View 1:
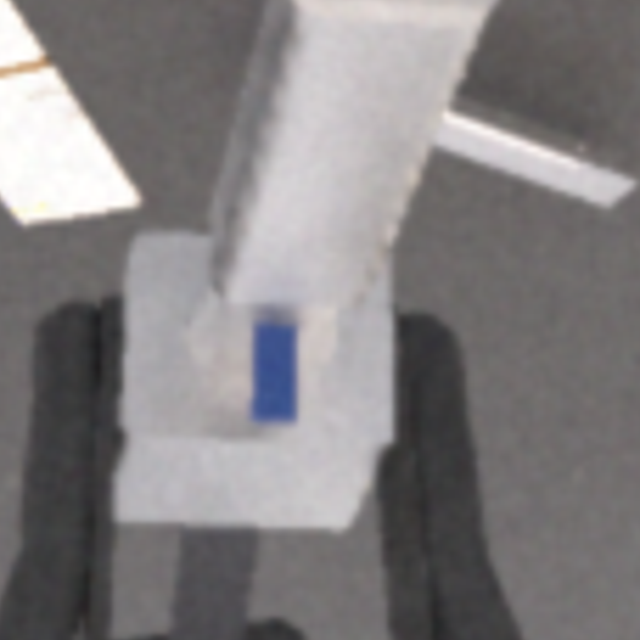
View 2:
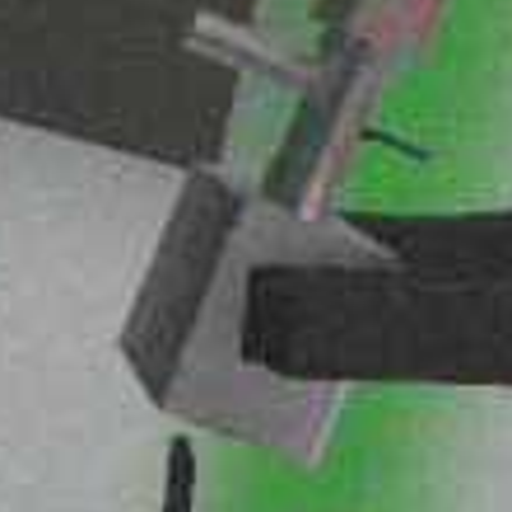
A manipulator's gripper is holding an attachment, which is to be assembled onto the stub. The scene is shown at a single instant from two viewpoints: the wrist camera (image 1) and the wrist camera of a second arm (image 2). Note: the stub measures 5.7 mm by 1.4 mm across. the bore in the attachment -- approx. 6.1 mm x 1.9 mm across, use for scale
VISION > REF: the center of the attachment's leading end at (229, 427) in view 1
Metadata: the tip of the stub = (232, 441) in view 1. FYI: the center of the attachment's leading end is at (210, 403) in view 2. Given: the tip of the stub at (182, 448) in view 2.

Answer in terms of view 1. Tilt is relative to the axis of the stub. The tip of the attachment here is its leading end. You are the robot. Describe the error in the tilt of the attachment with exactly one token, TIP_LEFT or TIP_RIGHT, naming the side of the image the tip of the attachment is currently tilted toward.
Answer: TIP_LEFT
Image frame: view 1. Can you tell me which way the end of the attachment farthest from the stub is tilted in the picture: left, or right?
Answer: Right
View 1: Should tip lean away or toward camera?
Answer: toward
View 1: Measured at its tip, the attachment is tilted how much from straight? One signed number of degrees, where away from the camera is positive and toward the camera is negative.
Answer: +18°
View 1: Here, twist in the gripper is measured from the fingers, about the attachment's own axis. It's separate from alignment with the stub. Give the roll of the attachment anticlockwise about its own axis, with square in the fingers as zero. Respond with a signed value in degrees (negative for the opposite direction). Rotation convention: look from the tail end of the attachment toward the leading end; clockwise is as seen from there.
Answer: -1
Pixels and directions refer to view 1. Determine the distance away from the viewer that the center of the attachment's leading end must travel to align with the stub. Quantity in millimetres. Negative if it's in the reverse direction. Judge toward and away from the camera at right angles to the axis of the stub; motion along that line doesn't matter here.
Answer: 1.7
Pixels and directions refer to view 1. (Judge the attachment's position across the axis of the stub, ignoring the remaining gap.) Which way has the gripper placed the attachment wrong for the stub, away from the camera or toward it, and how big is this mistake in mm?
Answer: Toward the camera, 1.7 mm.
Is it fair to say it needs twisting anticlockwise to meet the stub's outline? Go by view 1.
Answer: No
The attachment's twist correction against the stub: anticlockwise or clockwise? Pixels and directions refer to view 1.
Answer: The twist correction is clockwise.
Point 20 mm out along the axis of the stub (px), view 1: (259, 238)
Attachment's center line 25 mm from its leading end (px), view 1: (281, 275)
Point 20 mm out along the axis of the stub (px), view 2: (206, 184)
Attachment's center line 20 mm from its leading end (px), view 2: (314, 153)
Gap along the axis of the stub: 3.7 mm
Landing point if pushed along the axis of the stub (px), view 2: (206, 451)
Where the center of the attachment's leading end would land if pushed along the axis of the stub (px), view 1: (224, 462)
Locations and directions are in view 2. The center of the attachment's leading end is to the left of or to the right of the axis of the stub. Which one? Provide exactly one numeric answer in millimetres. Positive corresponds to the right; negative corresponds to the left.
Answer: 1.8
